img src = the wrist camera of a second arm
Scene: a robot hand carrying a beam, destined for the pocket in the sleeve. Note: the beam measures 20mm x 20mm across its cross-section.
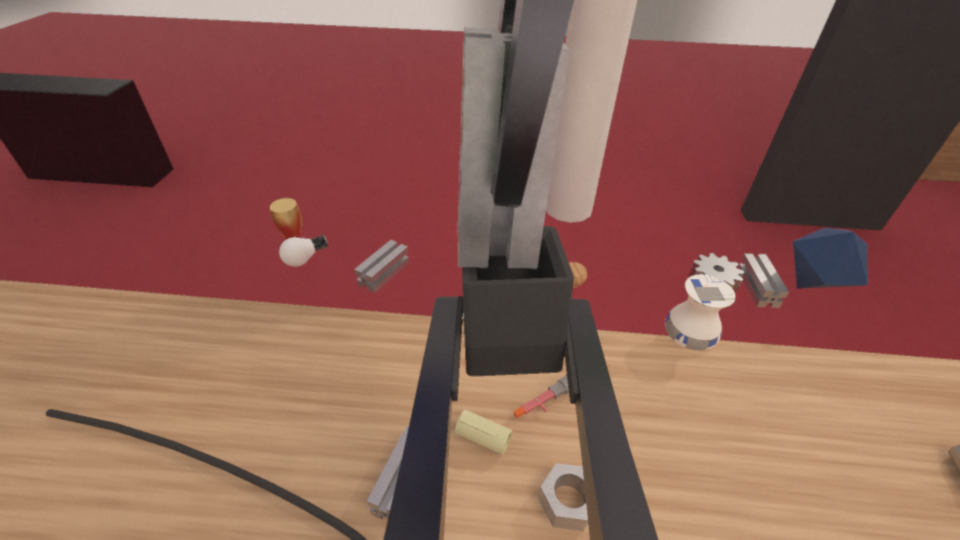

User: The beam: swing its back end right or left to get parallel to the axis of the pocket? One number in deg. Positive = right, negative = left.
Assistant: -4

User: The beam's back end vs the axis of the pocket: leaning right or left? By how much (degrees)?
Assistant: Right, 4 degrees

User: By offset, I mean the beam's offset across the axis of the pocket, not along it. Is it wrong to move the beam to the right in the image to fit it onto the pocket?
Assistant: No

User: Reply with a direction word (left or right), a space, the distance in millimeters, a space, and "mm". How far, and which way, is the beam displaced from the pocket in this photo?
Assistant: left 5.0 mm

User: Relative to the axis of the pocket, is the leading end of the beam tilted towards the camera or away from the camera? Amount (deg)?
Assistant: 0 degrees

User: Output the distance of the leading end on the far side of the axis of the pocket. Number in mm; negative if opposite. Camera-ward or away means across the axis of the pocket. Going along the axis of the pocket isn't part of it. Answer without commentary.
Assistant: -0.3

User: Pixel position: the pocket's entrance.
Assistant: (513, 252)

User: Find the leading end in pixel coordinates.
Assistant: (494, 246)

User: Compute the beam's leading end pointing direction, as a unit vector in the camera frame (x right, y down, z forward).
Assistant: [-0.06, 0.82, 0.57]

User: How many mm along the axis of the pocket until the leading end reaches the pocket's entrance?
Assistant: 2.1 mm

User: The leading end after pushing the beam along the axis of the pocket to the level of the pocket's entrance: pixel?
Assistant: (494, 253)

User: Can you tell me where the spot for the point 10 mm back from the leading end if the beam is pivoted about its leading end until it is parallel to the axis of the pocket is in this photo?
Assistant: (495, 213)
